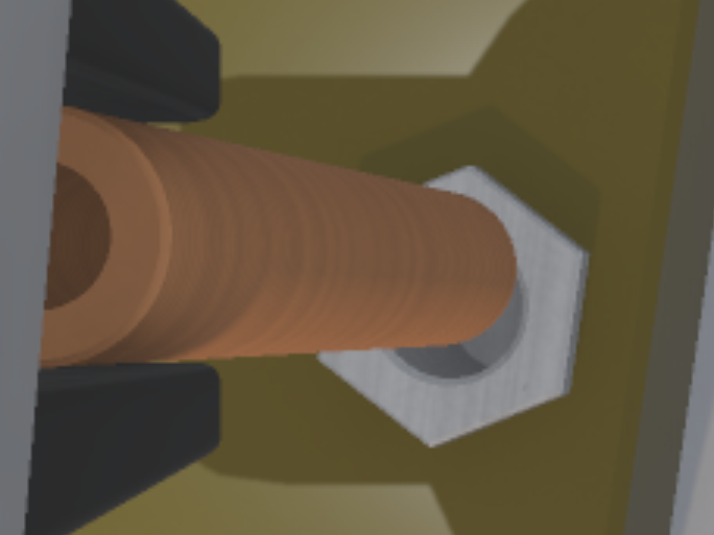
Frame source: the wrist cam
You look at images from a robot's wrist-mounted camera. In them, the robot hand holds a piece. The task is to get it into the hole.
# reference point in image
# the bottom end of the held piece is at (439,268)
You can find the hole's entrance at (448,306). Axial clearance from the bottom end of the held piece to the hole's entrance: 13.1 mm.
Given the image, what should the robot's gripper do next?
Shift the piece 3.2 mm toward the bottom of the picture and 3.0 mm further from the camera. Then slide it straight in.
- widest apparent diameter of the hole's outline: 145 px
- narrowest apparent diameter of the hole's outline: 144 px
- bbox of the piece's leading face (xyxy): [362, 191, 516, 345]
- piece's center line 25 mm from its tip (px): (330,259)
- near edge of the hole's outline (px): (521,309)
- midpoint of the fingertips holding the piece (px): (125,242)
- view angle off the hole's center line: 16.5°
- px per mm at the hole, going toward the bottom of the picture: 11.3
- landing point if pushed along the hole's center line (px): (484,272)
